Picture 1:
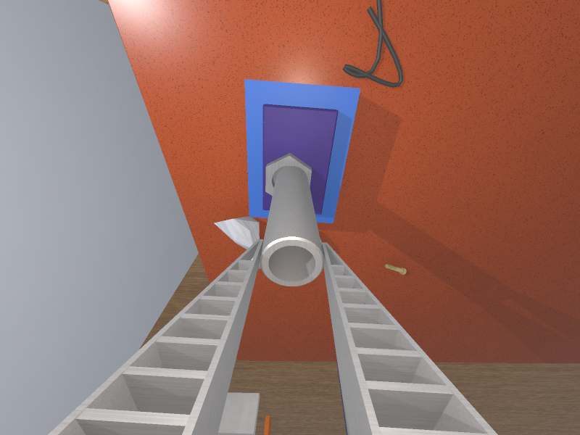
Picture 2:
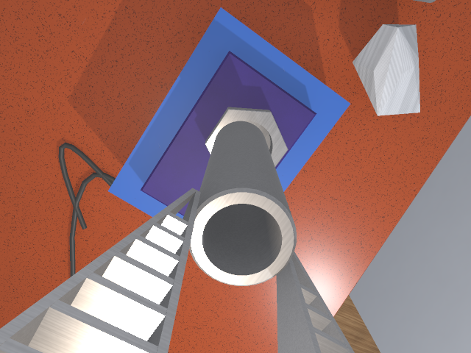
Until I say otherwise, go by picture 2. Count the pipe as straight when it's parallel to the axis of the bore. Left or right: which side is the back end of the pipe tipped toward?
Left
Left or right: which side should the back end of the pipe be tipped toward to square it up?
Right
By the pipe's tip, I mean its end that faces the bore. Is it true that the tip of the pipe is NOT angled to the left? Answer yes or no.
yes
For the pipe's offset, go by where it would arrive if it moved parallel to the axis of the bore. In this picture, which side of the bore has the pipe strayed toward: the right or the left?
It has strayed toward the left.
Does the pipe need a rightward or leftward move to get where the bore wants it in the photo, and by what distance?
Rightward, 4.8 mm
